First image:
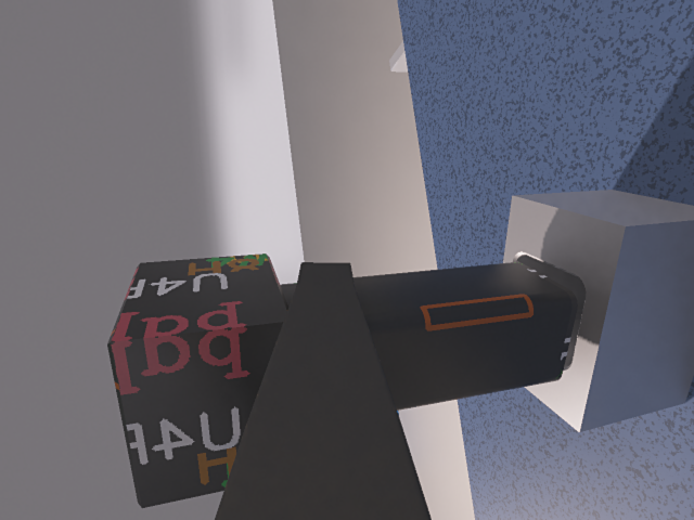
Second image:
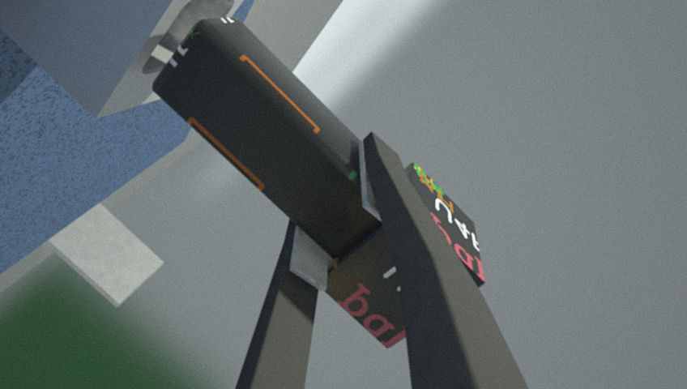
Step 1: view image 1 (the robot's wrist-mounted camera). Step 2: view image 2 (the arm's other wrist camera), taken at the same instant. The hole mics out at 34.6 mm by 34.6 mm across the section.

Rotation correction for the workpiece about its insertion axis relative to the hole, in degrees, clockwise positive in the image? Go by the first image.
-2
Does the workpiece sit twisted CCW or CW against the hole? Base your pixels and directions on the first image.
It sits twisted 2° CW.
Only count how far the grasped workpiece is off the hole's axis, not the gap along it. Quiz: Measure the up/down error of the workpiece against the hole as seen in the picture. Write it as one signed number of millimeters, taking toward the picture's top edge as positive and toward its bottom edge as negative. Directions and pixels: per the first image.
-3.3 mm
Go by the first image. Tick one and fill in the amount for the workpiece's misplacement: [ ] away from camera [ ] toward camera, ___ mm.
Toward camera, 5.7 mm
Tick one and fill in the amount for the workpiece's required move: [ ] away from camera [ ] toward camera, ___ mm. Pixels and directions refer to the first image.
Away from camera, 5.7 mm
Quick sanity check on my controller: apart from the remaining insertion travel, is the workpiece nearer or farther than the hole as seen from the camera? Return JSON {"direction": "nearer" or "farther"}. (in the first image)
{"direction": "nearer"}
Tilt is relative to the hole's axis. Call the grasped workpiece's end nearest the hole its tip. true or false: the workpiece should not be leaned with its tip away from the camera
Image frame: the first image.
false
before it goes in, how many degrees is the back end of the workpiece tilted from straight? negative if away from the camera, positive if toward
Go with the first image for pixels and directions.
-2°
